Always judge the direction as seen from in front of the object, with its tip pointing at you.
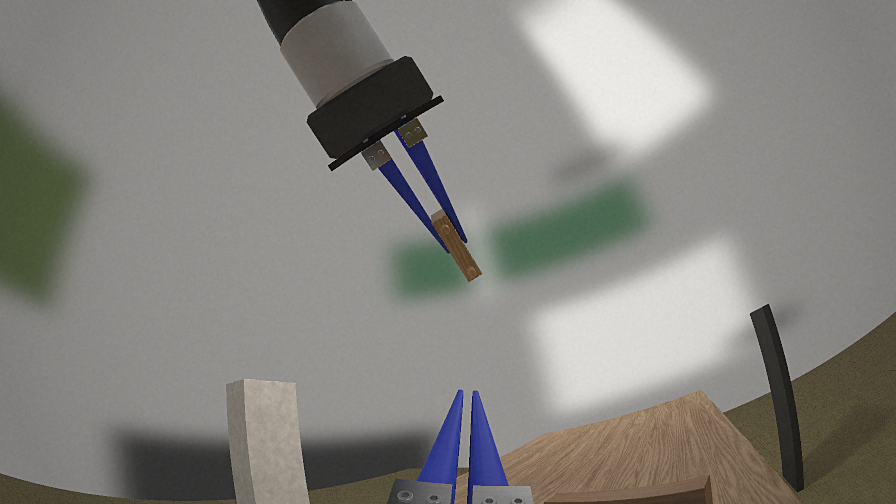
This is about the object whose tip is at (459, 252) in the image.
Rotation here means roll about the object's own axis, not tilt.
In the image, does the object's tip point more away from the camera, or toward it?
Toward
